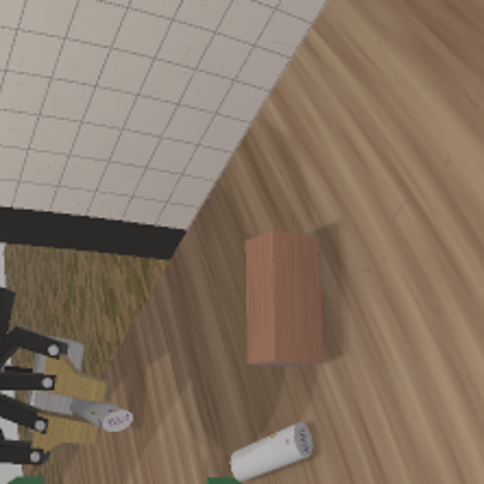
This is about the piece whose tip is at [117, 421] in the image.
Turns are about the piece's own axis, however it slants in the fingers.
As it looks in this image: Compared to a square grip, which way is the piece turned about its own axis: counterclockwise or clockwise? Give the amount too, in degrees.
counterclockwise, 24°
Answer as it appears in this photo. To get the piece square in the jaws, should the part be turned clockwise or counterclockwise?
clockwise
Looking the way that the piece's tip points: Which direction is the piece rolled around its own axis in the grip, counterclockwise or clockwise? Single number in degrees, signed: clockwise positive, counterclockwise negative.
24
